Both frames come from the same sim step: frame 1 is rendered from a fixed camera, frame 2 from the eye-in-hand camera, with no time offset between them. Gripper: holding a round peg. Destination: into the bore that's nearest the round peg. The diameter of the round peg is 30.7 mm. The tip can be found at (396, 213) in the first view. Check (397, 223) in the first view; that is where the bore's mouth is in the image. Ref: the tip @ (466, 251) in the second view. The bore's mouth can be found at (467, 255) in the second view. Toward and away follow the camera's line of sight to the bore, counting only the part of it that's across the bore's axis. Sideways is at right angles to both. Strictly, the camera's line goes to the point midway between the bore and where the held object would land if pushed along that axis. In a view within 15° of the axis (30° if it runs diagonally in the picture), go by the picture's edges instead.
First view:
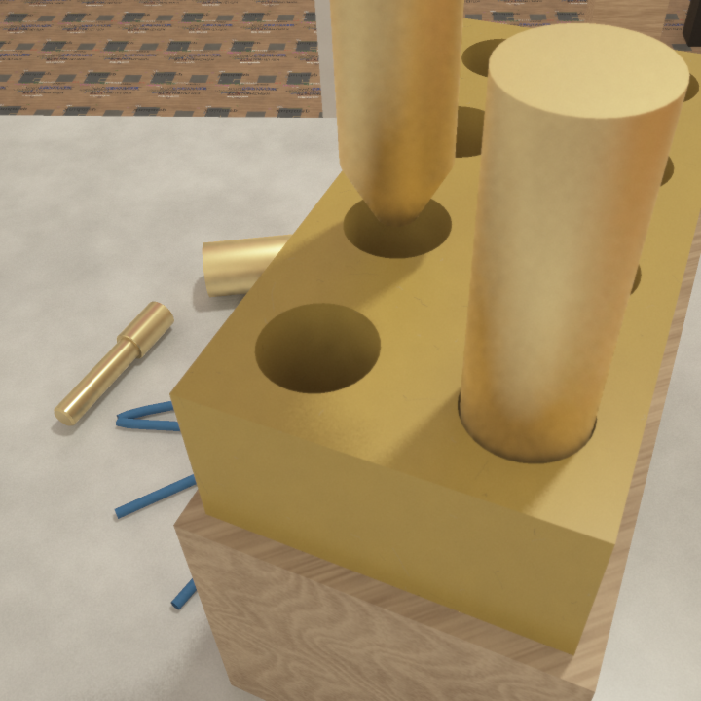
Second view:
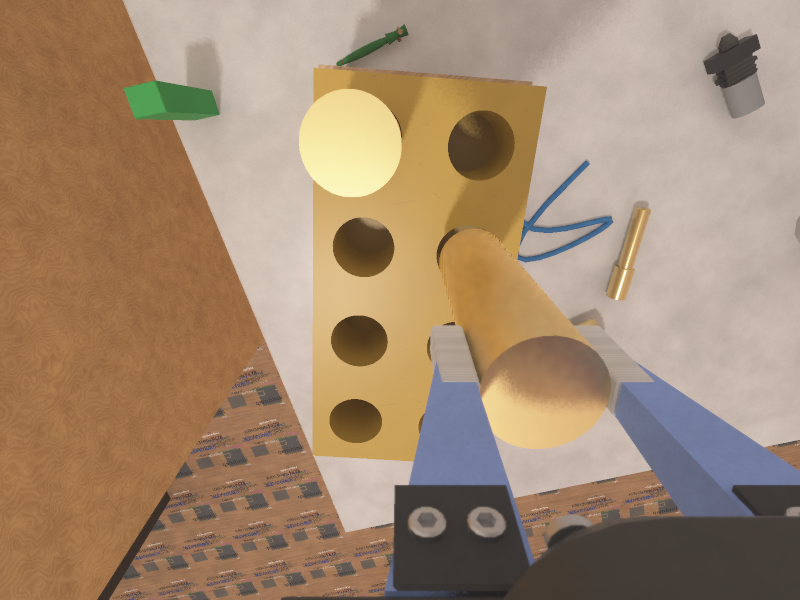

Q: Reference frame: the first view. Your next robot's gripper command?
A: Shift the round peg 4.1 mm away from the viewer. Then guide it straight in.
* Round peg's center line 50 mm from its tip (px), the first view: (396, 43)
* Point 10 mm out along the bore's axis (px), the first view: (397, 195)
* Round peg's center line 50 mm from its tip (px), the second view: (484, 283)
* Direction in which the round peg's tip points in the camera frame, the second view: [0.00, -0.36, 0.93]
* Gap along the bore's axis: 6.6 mm
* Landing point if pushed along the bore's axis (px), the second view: (465, 247)
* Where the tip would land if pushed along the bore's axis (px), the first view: (396, 232)
